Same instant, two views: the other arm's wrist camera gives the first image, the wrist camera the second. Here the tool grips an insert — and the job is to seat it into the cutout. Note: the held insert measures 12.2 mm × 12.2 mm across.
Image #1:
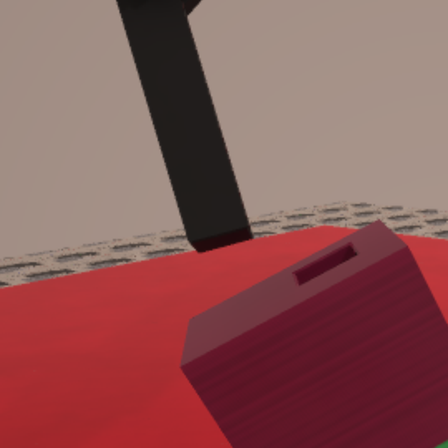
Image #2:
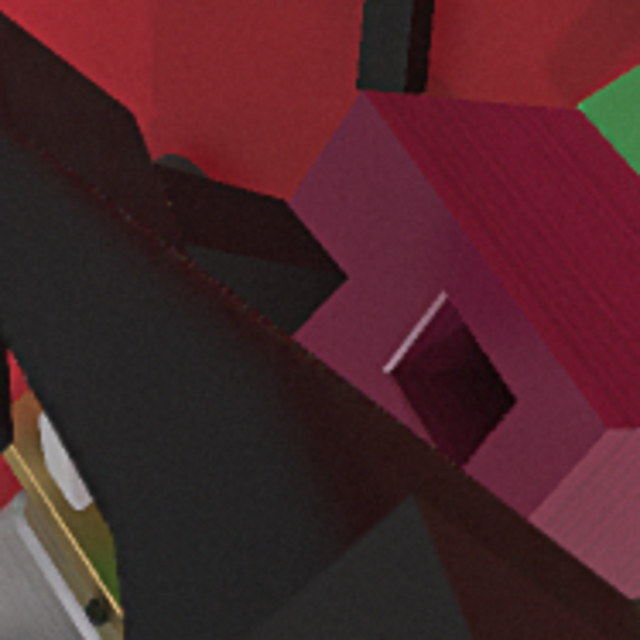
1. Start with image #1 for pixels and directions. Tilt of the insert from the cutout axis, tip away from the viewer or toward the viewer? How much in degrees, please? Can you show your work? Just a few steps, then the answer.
If it were straight, the insert would be seen about 82° from end-on
It's seen about 102° from end-on
Its rear end leans 102 - 82 = 20° away from the viewer, so its tip points toward the viewer
Answer: Toward, 20°
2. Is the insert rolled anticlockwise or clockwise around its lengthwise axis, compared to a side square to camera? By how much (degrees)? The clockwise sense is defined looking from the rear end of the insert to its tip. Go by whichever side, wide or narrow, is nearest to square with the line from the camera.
Clockwise, 4°
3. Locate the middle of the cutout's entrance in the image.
[324, 263]
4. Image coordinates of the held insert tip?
[222, 241]
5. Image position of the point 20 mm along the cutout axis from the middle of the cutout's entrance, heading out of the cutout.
[279, 180]
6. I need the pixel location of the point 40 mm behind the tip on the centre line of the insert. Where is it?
[168, 60]
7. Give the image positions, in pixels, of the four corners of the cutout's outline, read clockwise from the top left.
[294, 272], [349, 242], [357, 254], [298, 285]
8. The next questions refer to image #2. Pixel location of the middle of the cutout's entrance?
[447, 385]
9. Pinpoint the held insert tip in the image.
[284, 272]
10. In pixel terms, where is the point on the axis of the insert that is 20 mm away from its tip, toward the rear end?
[202, 256]
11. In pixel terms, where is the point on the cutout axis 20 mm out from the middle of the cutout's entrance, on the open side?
[314, 388]
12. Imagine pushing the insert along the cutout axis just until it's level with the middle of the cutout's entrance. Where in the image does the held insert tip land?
[373, 274]
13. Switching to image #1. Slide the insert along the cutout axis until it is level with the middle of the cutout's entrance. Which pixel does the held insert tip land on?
[257, 299]
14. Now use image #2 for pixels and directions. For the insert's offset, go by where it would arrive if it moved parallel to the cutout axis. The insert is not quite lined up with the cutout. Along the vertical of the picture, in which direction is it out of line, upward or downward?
Upward
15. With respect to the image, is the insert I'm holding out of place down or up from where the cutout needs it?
up
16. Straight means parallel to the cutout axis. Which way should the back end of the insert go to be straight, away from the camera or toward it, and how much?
Away from the camera, 24 degrees.
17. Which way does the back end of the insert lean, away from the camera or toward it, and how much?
Toward the camera, 24 degrees.
